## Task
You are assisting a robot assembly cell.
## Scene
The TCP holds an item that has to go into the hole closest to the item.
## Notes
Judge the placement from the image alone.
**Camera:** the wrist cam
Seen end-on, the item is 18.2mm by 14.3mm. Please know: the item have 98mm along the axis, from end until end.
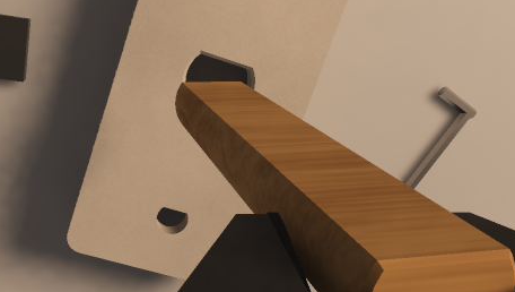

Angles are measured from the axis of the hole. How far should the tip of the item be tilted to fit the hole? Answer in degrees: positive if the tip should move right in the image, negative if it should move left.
+6°
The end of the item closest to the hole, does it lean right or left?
It leans left.
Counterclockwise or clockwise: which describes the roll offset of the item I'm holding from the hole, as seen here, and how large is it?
Counterclockwise, 18°.
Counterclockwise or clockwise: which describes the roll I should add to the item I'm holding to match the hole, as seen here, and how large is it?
Clockwise, 18°.
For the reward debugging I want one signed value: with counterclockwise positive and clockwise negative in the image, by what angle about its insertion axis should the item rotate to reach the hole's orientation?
-18°
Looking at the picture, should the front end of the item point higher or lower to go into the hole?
lower
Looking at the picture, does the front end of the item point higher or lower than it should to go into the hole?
higher
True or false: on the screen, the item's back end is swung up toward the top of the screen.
False
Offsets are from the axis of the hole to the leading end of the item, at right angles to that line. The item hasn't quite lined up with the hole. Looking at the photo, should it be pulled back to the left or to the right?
It should be pulled back to the right.
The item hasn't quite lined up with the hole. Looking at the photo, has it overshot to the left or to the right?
It has overshot to the left.
